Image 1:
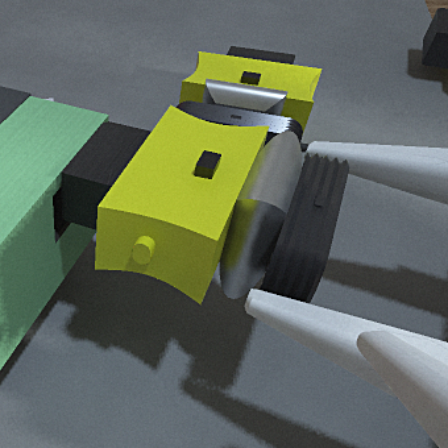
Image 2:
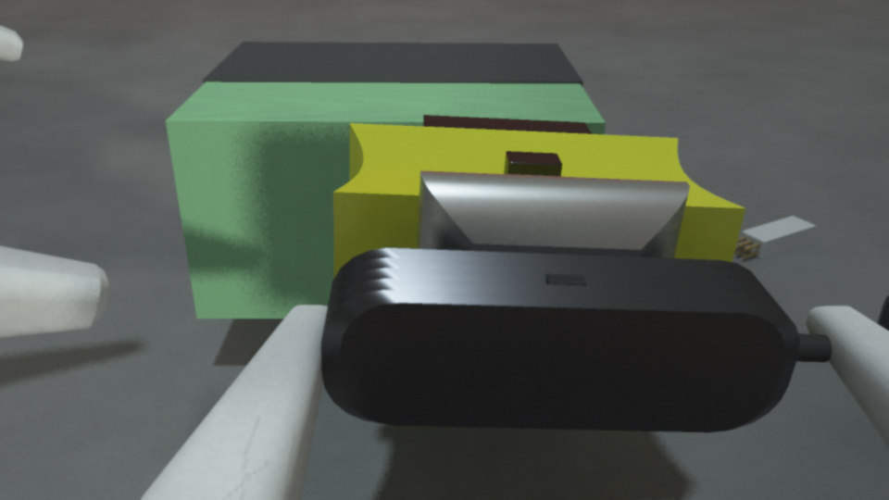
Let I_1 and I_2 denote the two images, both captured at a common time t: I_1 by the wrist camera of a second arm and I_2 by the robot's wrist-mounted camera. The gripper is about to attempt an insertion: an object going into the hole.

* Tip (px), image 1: [82, 168]
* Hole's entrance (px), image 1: [78, 189]
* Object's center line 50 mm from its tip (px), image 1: [243, 211]
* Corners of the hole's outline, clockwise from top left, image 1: [100, 140], [99, 183], [56, 239], [54, 197]
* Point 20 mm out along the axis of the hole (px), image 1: [136, 206]
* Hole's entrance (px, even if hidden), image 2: [492, 190]
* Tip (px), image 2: [499, 157]
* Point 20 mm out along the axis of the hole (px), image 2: [499, 232]
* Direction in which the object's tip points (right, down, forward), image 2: [-0.04, -0.45, 0.89]
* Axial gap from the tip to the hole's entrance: 0.9 mm
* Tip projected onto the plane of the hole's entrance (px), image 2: [499, 156]
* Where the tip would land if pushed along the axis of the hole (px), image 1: [80, 168]
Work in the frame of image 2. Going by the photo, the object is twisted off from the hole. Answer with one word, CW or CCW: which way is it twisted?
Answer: CW
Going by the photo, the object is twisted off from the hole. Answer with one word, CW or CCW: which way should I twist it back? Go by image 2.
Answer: CCW
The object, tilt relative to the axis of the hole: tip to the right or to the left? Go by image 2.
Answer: Left
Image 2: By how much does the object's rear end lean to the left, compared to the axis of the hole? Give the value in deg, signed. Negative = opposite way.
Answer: -2
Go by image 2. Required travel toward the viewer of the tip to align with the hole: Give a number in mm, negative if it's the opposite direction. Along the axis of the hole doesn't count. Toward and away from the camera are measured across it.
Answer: -7.2
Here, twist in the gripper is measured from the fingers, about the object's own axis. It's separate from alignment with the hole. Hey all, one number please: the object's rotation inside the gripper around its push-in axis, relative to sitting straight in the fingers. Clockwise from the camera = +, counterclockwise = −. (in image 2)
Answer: 3°
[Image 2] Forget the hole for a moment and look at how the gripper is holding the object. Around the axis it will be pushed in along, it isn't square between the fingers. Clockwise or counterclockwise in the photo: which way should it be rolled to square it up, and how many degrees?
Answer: counterclockwise, 3 degrees
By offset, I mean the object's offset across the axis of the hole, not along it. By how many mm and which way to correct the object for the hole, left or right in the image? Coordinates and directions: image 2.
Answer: 2.8 mm left
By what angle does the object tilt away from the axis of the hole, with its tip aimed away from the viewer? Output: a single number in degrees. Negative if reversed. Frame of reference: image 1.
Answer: -1
